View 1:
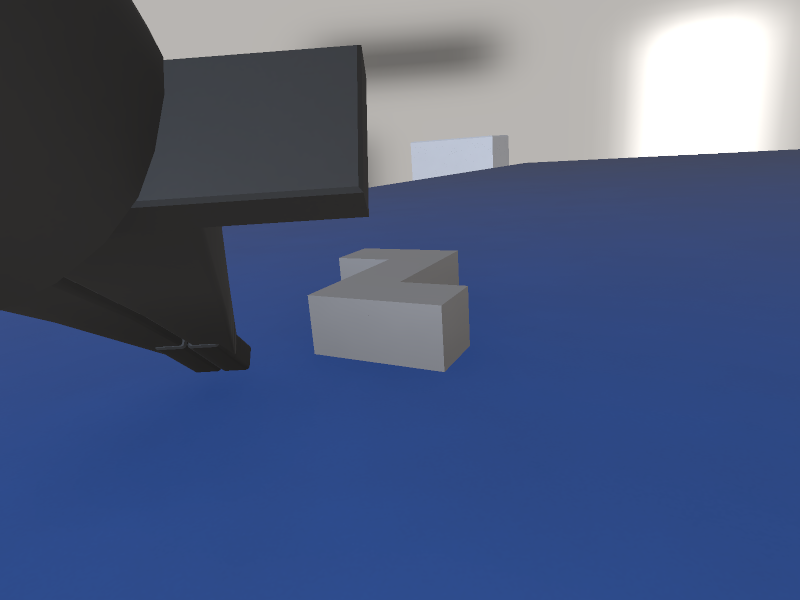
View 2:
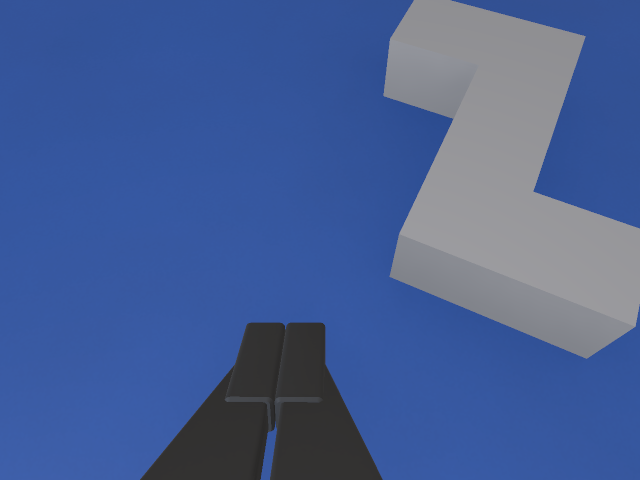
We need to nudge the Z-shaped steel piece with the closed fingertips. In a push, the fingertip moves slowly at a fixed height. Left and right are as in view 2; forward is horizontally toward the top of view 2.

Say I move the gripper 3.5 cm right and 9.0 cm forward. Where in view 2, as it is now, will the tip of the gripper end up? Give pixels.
(415, 41)

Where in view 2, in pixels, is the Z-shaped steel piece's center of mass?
(491, 151)

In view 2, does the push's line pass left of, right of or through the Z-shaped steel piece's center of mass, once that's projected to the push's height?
Left of it

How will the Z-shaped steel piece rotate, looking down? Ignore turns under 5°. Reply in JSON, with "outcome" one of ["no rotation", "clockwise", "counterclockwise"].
{"outcome": "clockwise"}
